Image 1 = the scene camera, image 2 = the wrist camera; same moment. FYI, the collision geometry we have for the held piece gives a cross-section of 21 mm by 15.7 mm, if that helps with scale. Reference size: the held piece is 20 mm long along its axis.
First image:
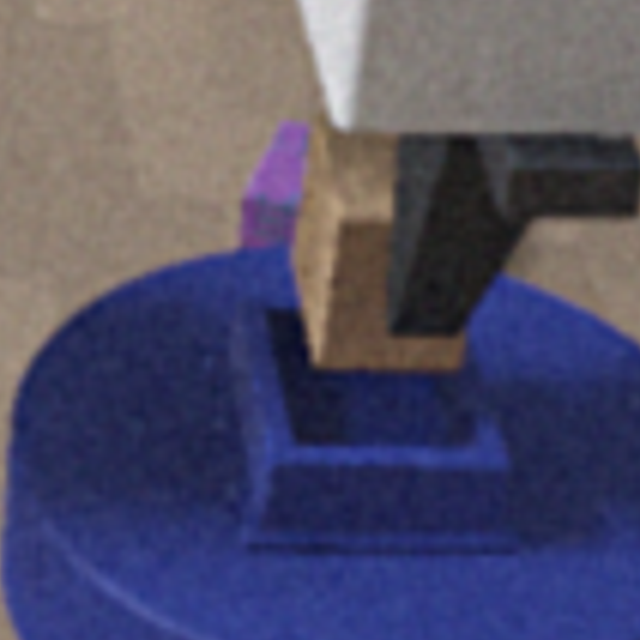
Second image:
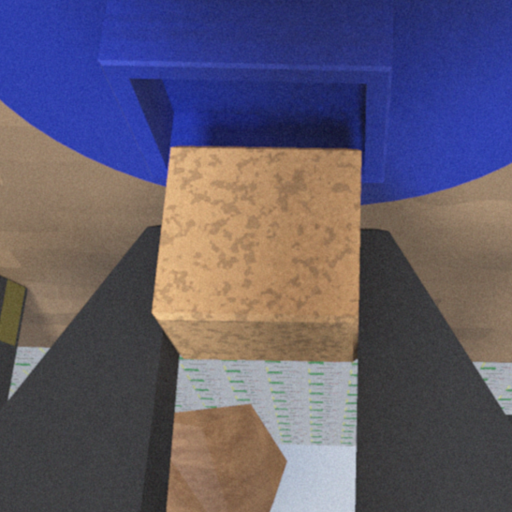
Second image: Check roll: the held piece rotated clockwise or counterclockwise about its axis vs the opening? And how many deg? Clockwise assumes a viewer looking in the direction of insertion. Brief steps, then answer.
Across its leading end, its midline runs from [189, 177] to [356, 180]
Matched to the opening, that would run from [189, 177] to [356, 180]
So it's rolled about 0°
Final answer: 0 degrees
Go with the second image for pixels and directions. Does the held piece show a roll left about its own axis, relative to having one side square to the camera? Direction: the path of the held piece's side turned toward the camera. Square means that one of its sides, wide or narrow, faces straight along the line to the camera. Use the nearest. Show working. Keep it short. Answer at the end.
Across its leading end, its midline runs from [189, 177] to [356, 180]
Square to the camera, that would run from [187, 172] to [355, 184]
So it's rolled about 7° left
Final answer: Yes
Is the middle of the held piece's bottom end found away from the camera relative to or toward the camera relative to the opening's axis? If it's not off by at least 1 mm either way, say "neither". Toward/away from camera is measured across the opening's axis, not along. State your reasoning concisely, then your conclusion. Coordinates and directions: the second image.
The second image: leading end at [272, 178], opening at [257, 130]
The first image: leading end at [373, 318], opening at [369, 376]
Let g be the gap along the axis, d the offset away from the second image's camera, and s the offset to the right in the second image
s ≈ 2.2 mm
In the second image it looks 5.4 mm out along the axis: 0.86 g + 0.51 d - 0.01 s = 5.4
In the first image it looks -0.6 mm across the axis (right is positive): 0.99 d - 0.11 s = -0.6
Solving: g = 6.5 mm, d = -0.4 mm
Final answer: neither
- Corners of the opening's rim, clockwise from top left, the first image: [262, 308], [441, 311], [482, 448], [293, 446]
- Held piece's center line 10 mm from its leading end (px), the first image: [384, 243]
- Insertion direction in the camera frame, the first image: [-0.06, 0.80, 0.60]
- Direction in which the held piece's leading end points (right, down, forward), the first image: [-0.05, 0.80, 0.59]
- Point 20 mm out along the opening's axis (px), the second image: [245, 283]
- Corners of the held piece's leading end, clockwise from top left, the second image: [177, 145], [356, 149], [355, 207], [199, 204]
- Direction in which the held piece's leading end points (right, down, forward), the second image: [0.02, -0.93, 0.38]
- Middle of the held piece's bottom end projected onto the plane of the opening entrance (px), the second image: [275, 130]
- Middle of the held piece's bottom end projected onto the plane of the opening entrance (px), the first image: [365, 365]
